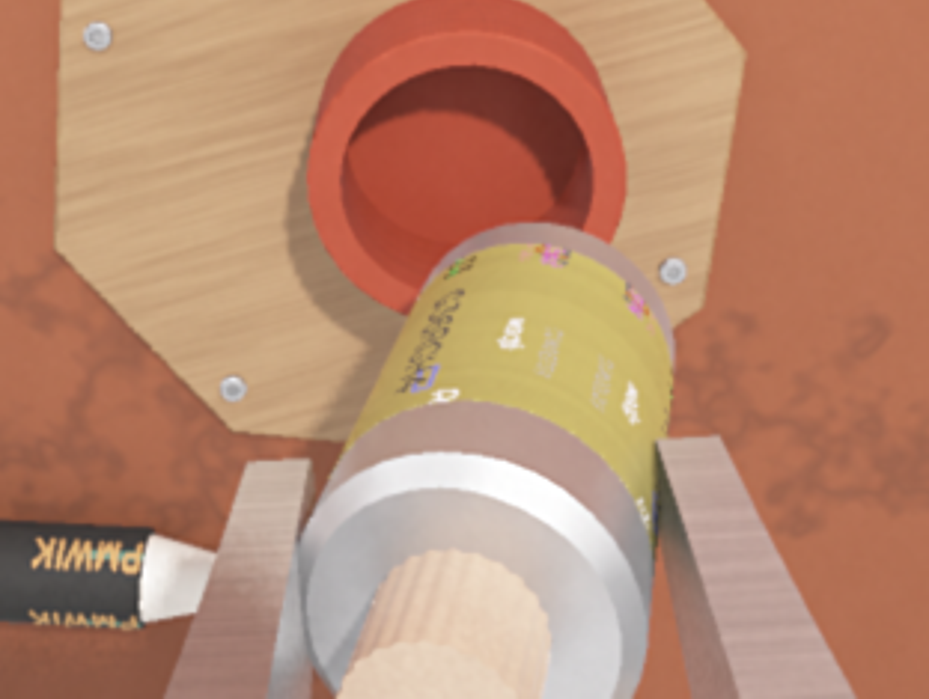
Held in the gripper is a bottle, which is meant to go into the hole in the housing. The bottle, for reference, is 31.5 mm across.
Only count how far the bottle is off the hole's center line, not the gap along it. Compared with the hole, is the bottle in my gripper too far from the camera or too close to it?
It's too far from the camera.
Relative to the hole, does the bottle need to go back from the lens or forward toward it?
Forward toward the lens, 10.2 mm.
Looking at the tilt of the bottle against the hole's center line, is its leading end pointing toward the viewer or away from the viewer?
Away
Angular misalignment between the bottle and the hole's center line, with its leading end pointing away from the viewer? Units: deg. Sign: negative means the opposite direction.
+4
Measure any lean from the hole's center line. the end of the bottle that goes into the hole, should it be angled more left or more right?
left
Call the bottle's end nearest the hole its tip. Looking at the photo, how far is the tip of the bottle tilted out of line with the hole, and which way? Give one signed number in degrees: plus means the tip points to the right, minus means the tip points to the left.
12°
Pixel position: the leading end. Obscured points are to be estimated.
(543, 337)
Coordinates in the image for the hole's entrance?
(466, 184)
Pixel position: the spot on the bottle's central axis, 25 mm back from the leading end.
(513, 445)
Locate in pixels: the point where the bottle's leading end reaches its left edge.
(434, 339)
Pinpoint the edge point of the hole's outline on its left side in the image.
(341, 198)
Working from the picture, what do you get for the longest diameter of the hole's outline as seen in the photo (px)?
254 px
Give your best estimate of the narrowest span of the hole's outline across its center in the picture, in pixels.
233 px
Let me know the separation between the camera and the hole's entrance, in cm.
20.3 cm
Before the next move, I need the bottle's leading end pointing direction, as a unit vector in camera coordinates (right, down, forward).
[0.22, -0.23, 0.95]
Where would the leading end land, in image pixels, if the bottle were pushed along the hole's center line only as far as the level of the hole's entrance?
(529, 246)
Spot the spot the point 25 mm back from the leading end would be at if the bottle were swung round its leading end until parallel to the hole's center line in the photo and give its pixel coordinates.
(562, 457)
